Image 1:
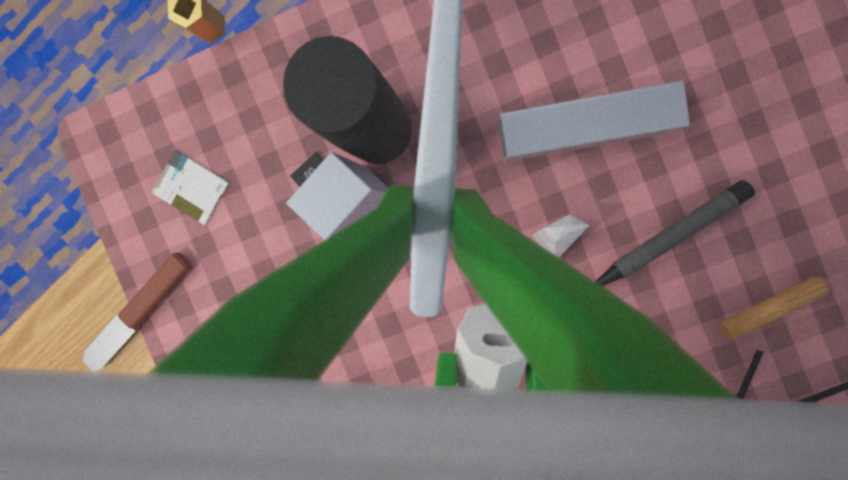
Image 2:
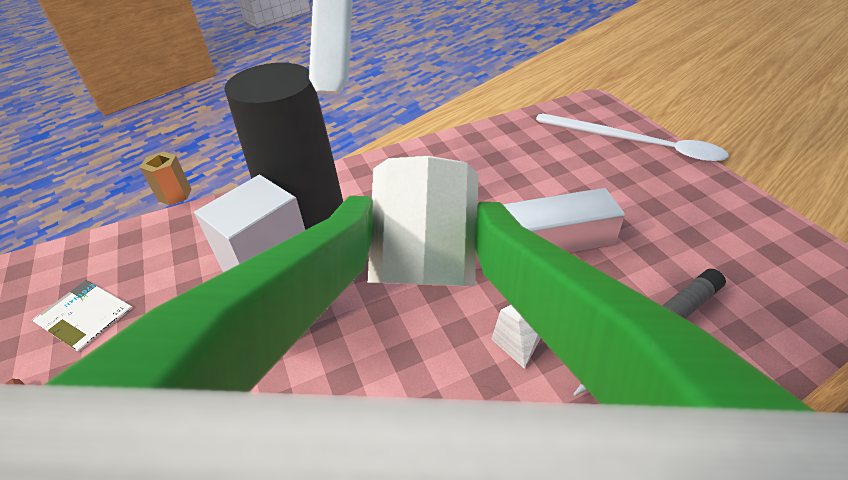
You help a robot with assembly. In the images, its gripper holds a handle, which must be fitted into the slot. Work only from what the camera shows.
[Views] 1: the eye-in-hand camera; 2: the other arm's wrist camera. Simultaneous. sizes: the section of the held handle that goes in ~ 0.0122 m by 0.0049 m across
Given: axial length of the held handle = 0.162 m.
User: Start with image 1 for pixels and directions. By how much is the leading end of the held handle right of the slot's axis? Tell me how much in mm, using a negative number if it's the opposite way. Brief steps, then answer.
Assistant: Leading end at (425, 313), slot at (498, 339)
Gap along the axis ≈ 20.9 mm
Pushed straight in, it lands at (423, 344)
Its miss has a component of 73.1 px left
Scale that way ≈ 2.39 px/mm
Offset = 73.1 / 2.39 = 30.6 mm
=> -30.6
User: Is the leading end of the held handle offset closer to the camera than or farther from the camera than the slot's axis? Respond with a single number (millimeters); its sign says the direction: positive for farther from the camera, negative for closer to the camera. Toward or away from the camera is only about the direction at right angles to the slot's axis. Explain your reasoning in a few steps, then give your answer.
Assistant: Image 1: leading end at (425, 313), slot at (498, 339)
Image 2: leading end at (328, 92), slot at (427, 166)
Let g be the gap along the axis, d the offset away from image 1's camera, and s the offset to the right in image 1
s ≈ -30.6 mm
In image 1 it looks 2.1 mm out along the axis: 0.59 g + 0.8 d + 0.1 s = 2.1
In image 2 it looks 21.4 mm out along the axis: 0.97 g - 0.24 d + 0.03 s = 21.4
Solving: g = 20.8 mm, d = -8.9 mm
=> -8.9
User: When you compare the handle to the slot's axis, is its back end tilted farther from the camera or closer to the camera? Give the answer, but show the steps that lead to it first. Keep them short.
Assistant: Leading end at (425, 313)
50 mm back along its center line: (432, 224)
If it were straight, that would be at (431, 216)
The difference has a component of 7.8 px closer to the camera
At about 2.13 px/mm, that's 7.8 / 2.13 = 3.7 mm
Its back end leans asin(3.7 / 50) = 4° that way, so its leading end points farther from the camera
=> Closer
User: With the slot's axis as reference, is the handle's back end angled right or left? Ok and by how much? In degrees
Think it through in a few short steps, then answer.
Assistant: Leading end at (425, 313)
50 mm back along its center line: (432, 224)
If it were straight, that would be at (431, 216)
The difference has a component of 2.4 px right
At about 3.17 px/mm, that's 2.4 / 3.17 = 0.8 mm
Its back end leans asin(0.8 / 50) = 1° that way, so its leading end points left
=> Right, 1°
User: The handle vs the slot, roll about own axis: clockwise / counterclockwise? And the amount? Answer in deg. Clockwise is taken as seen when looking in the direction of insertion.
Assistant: Clockwise, 1°
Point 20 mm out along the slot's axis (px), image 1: (505, 310)
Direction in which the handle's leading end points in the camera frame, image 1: [-0.04, 0.67, 0.74]
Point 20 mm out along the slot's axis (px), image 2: (429, 105)
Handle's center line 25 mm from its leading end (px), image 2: (332, 12)
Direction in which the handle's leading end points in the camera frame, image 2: [-0.04, 1.00, -0.02]
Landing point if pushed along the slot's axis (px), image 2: (324, 158)
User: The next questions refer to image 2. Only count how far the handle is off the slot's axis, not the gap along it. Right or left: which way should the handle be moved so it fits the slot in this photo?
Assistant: right
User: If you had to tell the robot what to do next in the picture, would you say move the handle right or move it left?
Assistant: I'd say move it right.
